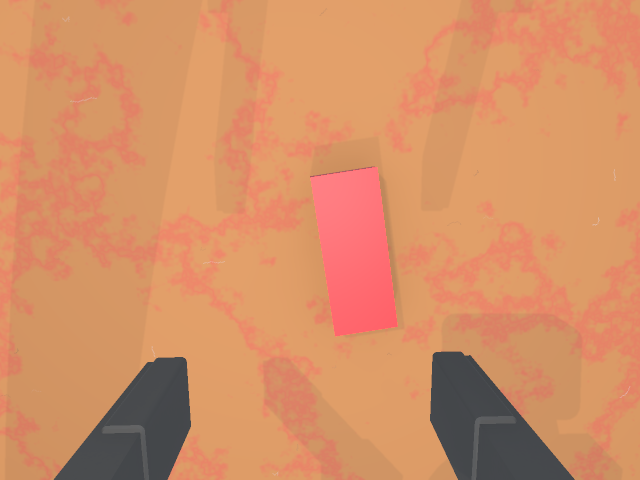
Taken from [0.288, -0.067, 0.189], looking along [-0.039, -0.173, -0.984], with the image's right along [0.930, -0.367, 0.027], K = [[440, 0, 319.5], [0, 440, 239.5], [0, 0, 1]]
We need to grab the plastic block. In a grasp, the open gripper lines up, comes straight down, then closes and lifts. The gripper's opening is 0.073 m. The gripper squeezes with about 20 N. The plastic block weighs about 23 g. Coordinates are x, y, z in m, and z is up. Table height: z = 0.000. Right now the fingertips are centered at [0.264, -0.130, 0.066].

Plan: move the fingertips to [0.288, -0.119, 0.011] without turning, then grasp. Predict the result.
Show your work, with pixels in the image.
Open fingertips: [265, 281] and [439, 278]
Their height above the table: 0.011 m
Way in: clear.
The fingers overlap it by 0.003 m from their tips.
Width at the pads: 0.028 m
Once gripped, the pads press on it head-on.
Weight: about 23 g
Center of mass: [353, 251], 0.011 m horizontally from the middle of where it's gripped
The pads can hold that.
Answer: It's held firmly, and lifts cleanly.

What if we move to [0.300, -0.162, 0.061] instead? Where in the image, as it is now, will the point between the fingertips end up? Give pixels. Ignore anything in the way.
[452, 426]
